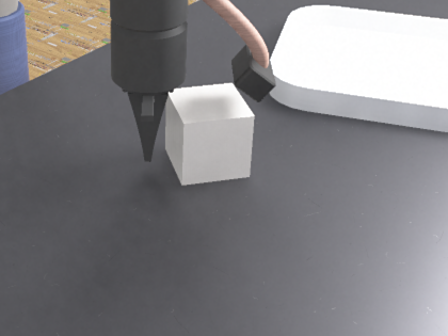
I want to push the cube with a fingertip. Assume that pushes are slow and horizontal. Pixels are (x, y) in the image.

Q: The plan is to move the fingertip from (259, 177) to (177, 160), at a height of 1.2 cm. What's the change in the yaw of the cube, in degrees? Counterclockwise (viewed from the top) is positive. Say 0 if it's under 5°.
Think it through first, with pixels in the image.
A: In the image, it goes mostly left.
The center of mass is at (207, 133). Projected to the push's height, it's at (206, 151).
The push's line passes below the center of mass.
Pushing left, below the center of mass, turns it clockwise.
Answer: -22
